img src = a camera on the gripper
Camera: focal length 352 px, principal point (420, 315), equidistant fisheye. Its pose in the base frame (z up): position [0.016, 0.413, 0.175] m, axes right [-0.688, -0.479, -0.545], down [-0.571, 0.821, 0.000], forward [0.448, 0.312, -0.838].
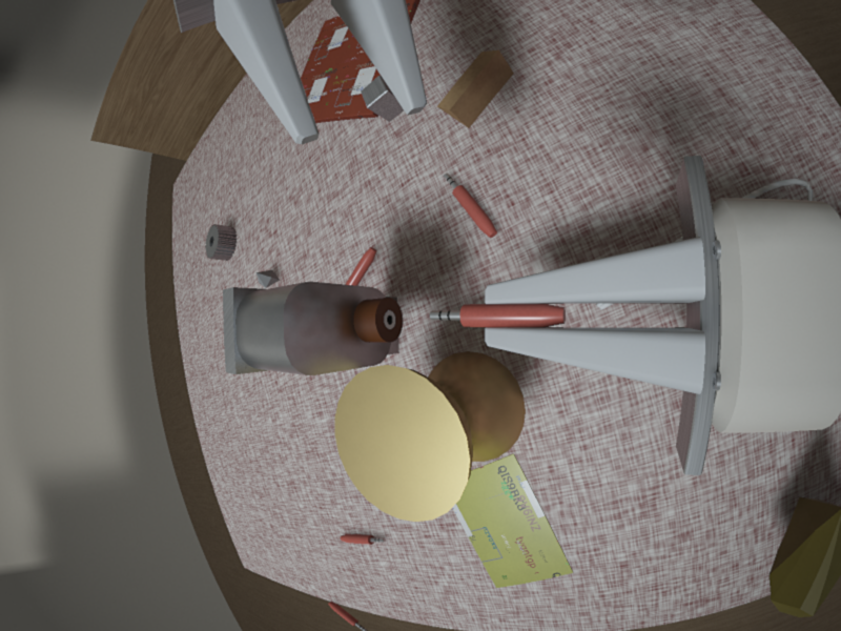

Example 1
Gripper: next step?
Tilt the gripped item's rear end 2.6 deg toward the top of the picture, pivoting on its tip. Move the gripped item 1 mm toward the bottom of the picture and 4 mm toward the viewer. Then guide it straight in.
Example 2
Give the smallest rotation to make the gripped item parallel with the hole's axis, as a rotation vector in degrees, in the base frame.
[0, 0, 3]
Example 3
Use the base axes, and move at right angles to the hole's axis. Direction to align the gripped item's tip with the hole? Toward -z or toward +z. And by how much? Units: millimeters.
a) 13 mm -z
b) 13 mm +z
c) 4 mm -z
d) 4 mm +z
d
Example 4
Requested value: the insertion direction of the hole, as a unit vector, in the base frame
[0.79, 0.61, 0.00]
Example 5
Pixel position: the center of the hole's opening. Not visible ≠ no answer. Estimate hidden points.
(389, 319)
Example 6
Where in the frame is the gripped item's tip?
(431, 315)
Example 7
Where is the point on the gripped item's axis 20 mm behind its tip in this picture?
(480, 315)
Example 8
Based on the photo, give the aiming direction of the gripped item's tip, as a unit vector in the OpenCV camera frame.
[-0.84, 0.00, 0.55]
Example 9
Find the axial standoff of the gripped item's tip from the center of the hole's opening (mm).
17
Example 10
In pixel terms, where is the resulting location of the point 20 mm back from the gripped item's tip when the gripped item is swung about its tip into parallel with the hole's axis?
(480, 312)
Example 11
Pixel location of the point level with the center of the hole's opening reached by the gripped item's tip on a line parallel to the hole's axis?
(395, 317)
